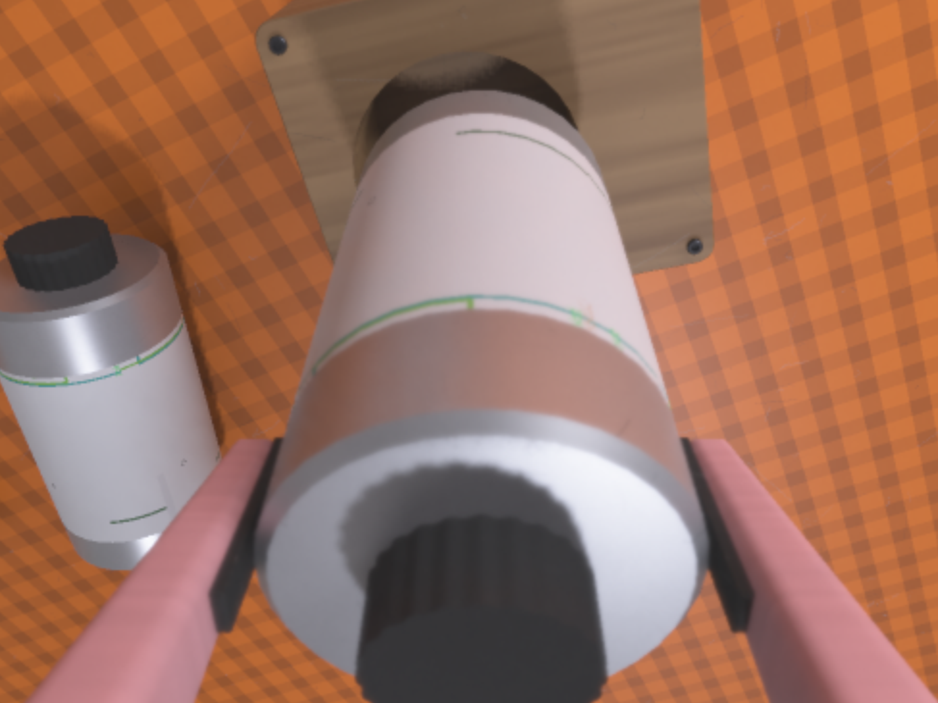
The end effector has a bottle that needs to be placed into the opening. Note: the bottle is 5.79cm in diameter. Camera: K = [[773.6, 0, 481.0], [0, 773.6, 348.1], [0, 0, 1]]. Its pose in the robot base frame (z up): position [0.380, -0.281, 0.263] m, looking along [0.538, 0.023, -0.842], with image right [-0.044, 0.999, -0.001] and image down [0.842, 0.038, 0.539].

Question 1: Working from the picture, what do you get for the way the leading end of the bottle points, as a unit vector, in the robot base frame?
[-0.08, -0.01, -1.00]

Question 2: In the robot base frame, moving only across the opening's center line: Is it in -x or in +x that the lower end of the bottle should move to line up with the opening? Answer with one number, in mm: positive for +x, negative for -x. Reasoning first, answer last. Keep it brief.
Move right ≈ -3.4 mm, along [-0.02, 1.00, 0.00]
Move away from the camera ≈ -1.8 mm, along [1.00, 0.02, 0.00]
x: -3.4 × -0.02 + -1.8 × 1.0 = -1.7 mm
So: -1.7

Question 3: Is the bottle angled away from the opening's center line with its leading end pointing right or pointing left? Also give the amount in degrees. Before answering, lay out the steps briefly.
Leading end at (481, 210)
50 mm back along its center line: (481, 334)
If it were straight, that would be at (480, 317)
The difference has a component of 1.1 px right
At about 5.48 px/mm, that's 1.1 / 5.48 = 0.2 mm
Its tail end leans asin(0.2 / 50) = 0° that way
So: 0 degrees

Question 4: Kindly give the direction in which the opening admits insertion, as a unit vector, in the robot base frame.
[0.00, 0.00, -1.00]

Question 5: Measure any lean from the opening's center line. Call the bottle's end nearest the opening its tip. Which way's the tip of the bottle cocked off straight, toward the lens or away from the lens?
Toward

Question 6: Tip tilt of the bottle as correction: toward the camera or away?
As correction, the tip should be tilted 4° away from the camera.

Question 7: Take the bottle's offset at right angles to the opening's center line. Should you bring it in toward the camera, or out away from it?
In toward the camera

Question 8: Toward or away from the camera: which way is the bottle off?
Away from the camera

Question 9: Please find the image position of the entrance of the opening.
(468, 172)

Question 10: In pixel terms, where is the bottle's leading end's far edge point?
(478, 304)

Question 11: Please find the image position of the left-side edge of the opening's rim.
(353, 169)

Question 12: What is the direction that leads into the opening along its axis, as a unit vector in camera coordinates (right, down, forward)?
[0.00, -0.54, 0.84]

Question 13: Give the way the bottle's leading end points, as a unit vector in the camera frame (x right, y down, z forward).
[0.00, -0.60, 0.80]

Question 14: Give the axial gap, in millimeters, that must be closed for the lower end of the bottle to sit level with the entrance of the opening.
20.3 mm

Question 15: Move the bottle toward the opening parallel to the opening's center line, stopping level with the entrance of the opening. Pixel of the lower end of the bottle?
(481, 179)

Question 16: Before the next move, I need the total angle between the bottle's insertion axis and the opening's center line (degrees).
4

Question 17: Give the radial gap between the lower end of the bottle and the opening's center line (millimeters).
3.9
